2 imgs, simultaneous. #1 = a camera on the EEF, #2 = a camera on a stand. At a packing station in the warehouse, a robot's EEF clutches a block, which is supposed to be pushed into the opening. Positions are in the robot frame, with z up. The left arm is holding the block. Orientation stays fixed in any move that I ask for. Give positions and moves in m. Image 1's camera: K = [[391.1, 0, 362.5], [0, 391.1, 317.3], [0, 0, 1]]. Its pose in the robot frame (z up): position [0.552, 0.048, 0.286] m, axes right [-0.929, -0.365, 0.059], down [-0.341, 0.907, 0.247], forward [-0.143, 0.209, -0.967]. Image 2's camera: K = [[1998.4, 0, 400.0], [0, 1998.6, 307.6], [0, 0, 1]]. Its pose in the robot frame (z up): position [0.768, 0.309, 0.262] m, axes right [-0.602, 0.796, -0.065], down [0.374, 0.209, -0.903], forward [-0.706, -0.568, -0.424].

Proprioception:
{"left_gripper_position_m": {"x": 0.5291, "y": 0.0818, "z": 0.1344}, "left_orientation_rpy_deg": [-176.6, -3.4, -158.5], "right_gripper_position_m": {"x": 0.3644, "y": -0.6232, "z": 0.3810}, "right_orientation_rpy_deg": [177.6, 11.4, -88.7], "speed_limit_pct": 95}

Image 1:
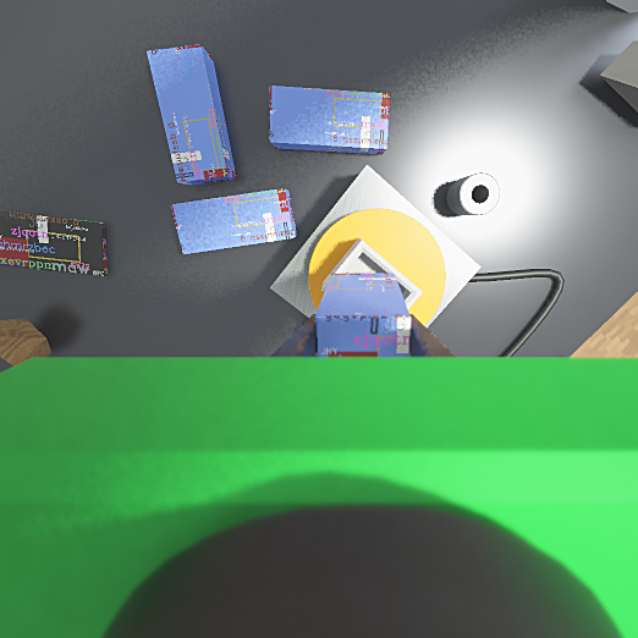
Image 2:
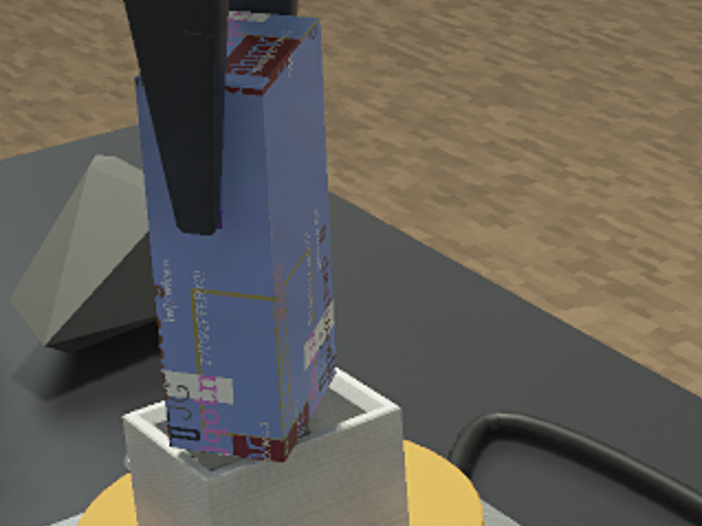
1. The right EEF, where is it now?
{"x": 0.3644, "y": -0.6232, "z": 0.3810}
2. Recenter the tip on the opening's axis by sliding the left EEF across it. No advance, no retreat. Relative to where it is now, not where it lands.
{"x": -0.0045, "y": -0.0029, "z": 0.0000}
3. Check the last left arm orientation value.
[-176.6, -3.4, -158.5]
